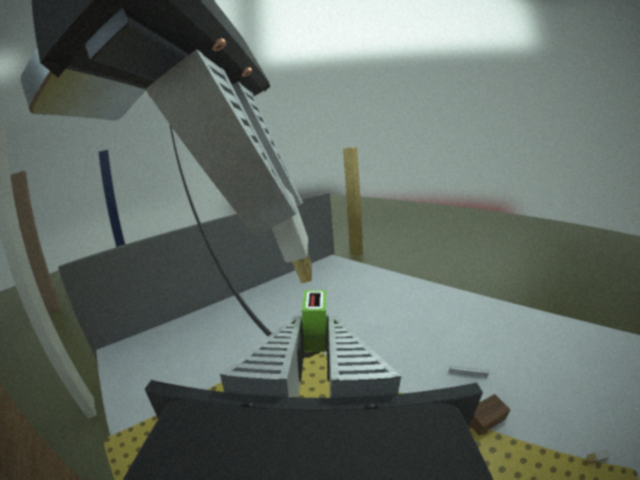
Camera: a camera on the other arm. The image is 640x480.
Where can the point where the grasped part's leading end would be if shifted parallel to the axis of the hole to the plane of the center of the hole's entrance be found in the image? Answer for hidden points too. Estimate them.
(307,300)
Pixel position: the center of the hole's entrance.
(314,299)
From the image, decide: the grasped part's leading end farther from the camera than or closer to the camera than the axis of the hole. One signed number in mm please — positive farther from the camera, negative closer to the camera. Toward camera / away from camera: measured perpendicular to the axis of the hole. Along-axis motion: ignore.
-0.7
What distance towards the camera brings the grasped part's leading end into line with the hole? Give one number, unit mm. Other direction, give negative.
-0.7
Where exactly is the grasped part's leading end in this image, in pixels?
(306,274)
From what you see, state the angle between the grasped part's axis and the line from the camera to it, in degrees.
57
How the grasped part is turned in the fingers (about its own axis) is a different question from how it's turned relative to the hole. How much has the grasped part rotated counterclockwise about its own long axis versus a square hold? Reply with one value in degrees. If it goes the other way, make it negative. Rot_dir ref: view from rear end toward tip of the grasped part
-1
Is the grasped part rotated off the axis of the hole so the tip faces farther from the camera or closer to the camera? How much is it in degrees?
10° farther
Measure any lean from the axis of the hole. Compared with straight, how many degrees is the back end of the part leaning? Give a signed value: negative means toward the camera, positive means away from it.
-10°
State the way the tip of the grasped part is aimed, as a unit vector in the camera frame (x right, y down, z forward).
[0.28, 0.84, 0.46]
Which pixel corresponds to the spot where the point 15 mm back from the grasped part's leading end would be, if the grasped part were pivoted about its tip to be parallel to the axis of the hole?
(305,239)
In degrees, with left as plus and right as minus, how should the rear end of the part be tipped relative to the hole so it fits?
-16°
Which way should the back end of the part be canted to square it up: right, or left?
It should be canted right.
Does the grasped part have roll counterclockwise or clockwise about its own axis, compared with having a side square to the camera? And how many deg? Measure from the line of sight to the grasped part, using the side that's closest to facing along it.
14° clockwise
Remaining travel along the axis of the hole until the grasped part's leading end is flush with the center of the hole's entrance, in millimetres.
12.7 mm
